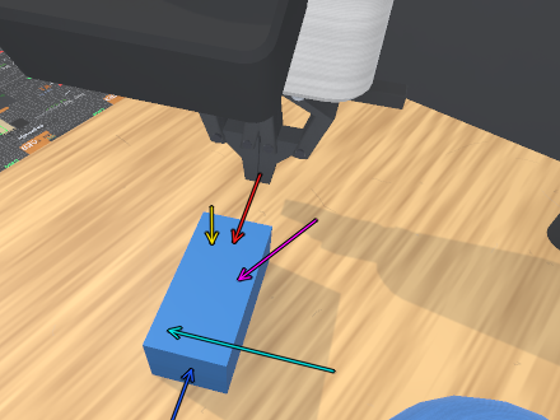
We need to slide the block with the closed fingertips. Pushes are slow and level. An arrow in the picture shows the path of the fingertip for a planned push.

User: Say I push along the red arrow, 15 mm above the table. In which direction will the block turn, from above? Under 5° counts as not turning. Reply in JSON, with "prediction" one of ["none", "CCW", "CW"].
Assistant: {"prediction": "none"}
